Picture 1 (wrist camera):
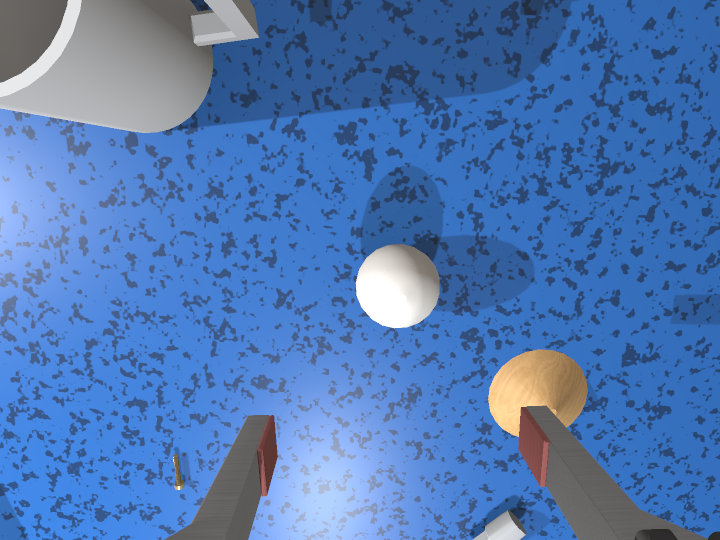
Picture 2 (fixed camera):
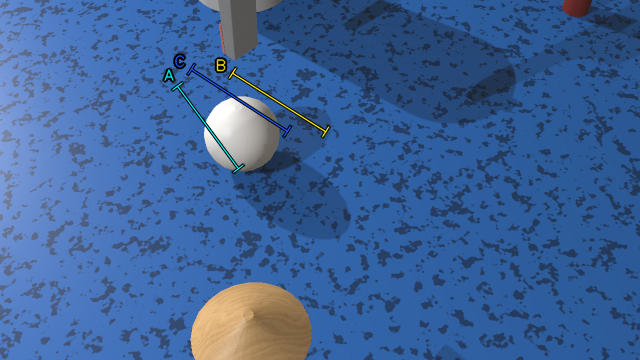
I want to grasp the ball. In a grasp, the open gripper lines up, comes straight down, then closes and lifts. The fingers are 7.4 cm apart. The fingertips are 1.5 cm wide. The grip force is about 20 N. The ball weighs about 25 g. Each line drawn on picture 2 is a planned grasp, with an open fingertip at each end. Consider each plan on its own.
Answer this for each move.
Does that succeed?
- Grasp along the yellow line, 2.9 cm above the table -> No
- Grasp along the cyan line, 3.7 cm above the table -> No
